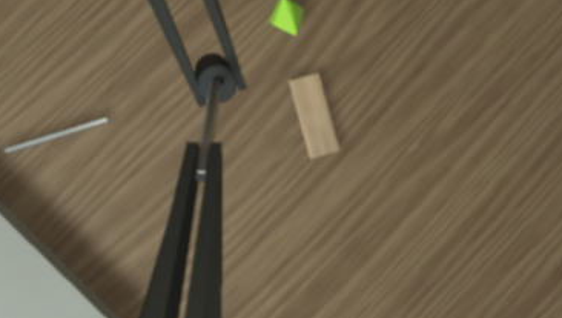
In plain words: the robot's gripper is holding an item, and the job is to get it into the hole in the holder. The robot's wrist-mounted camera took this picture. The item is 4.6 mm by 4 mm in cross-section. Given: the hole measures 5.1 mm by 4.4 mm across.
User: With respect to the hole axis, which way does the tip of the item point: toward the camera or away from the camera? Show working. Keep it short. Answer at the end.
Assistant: Tip at [215, 83]
50 mm back along its center line: [204, 156]
If it were straight, that would be at [236, 138]
The difference has a component of 6.5 px away from the camera
At about 2.89 px/mm, that's 6.5 / 2.89 = 2.2 mm
Its tail end leans asin(2.2 / 50) = 3° that way, so its tip points toward the camera
So: toward
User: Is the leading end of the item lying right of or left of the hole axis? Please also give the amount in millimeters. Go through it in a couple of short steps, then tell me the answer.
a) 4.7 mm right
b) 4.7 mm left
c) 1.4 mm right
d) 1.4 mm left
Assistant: Tip at [215, 83], hole at [218, 81]
Gap along the axis ≈ 1.3 mm
Pushed straight in, it lands at [215, 82]
Its miss has a component of 3.5 px left
Scale that way ≈ 2.58 px/mm
Offset = 3.5 / 2.58 = 1.4 mm
So: d
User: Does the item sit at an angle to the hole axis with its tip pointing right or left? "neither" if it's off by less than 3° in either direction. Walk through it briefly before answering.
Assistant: Tip at [215, 83]
50 mm back along its center line: [204, 156]
If it were straight, that would be at [236, 138]
The difference has a component of 36.3 px left
At about 3.26 px/mm, that's 36.3 / 3.26 = 11.1 mm
Its tail end leans asin(11.1 / 50) = 13° that way, so its tip points right
So: right
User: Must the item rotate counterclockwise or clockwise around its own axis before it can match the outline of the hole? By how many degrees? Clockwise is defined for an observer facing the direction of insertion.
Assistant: Unclear from this view: probably between 1° counterclockwise and 34° counterclockwise. A closer look or another angle would help.
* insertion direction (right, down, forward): [-0.20, -0.33, 0.92]
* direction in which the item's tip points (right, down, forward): [0.00, -0.44, 0.90]
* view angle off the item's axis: 27°
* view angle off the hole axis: 21°
